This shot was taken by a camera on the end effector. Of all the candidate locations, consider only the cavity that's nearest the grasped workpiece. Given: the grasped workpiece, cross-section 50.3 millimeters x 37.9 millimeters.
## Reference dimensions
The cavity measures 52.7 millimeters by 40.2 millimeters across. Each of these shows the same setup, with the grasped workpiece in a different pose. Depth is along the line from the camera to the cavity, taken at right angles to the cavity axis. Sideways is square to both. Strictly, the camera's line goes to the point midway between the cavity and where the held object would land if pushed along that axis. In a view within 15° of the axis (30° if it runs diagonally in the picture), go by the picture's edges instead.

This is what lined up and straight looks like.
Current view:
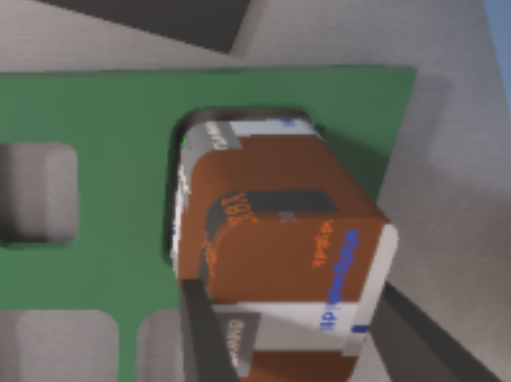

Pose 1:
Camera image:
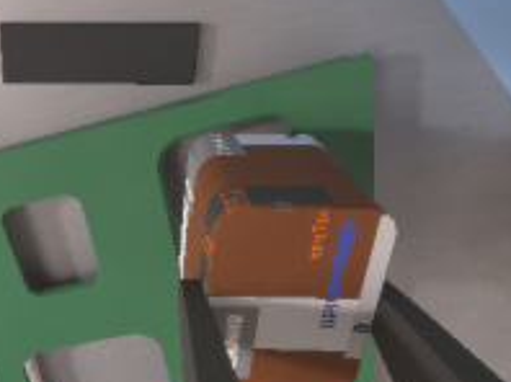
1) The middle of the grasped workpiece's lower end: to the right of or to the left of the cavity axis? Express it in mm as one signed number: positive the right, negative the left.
2

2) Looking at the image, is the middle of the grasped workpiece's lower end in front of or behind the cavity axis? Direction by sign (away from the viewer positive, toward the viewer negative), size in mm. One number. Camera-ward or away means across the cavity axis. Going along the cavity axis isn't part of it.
-3

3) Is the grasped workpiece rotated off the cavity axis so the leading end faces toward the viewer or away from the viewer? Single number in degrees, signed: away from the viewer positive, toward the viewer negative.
4
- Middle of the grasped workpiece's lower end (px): (245, 215)

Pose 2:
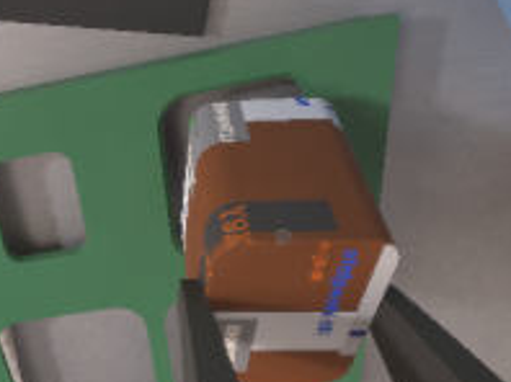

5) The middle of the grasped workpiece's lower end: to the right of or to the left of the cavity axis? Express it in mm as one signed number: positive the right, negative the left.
3

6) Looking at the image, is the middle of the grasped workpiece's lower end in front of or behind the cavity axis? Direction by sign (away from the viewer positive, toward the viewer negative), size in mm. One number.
-1

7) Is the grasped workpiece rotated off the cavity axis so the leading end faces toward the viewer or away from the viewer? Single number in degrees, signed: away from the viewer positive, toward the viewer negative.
-8
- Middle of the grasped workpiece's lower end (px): (250, 177)

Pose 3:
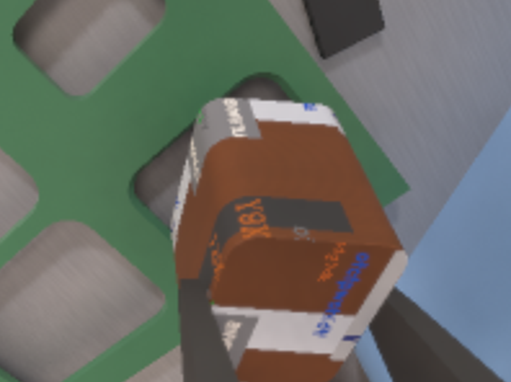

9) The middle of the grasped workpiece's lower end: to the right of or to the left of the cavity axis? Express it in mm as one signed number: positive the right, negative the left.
4

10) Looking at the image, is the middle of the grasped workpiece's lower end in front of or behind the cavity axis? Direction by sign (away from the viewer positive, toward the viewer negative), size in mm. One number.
-2

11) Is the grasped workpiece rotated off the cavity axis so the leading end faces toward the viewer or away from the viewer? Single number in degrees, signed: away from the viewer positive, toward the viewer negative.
-8
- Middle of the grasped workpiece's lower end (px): (246, 179)

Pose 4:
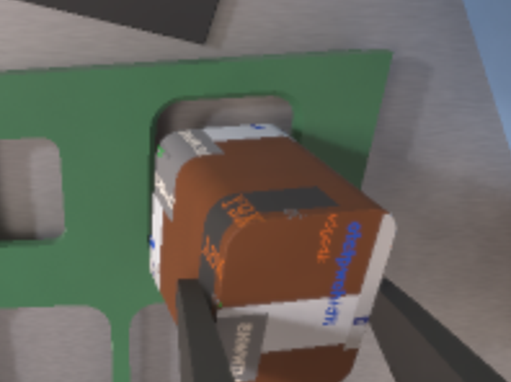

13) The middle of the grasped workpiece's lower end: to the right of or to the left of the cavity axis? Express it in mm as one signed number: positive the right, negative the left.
-4

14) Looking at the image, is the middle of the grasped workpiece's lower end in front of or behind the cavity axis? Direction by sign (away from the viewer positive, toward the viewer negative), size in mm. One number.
3
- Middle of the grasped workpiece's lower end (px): (213, 208)

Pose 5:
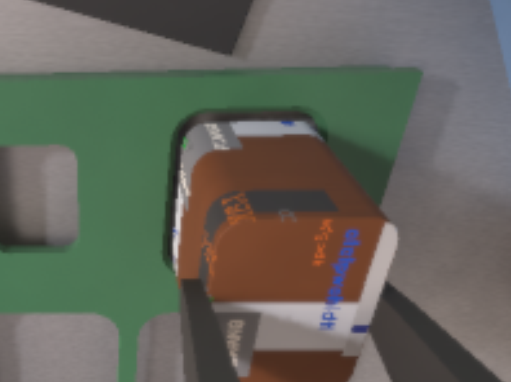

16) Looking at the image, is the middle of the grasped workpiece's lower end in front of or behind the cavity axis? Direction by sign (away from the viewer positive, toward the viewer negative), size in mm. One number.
1

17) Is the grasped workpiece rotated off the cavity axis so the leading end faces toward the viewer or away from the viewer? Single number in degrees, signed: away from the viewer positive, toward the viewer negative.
0
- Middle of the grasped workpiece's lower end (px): (239, 202)

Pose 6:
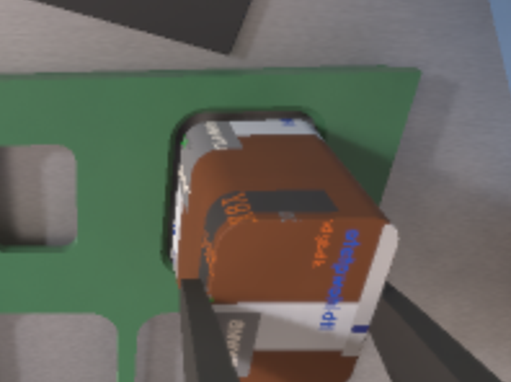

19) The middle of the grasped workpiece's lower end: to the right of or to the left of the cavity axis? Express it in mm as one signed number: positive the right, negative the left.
0

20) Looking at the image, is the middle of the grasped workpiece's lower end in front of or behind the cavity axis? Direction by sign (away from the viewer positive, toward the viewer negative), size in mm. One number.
1

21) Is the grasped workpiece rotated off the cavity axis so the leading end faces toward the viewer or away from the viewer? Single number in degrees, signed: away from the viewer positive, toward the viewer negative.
0
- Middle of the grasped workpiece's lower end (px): (239, 201)

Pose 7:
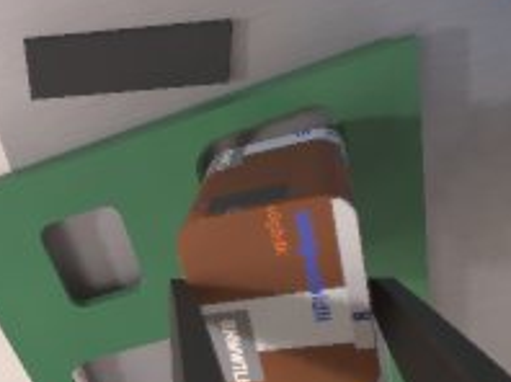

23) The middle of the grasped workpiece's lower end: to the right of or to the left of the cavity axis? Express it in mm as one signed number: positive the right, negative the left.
-1

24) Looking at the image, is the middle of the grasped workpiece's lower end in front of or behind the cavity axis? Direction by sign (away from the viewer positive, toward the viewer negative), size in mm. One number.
-1

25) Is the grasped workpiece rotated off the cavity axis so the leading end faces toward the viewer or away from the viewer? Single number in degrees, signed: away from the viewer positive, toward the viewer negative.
16
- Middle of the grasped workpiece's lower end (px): (285, 219)
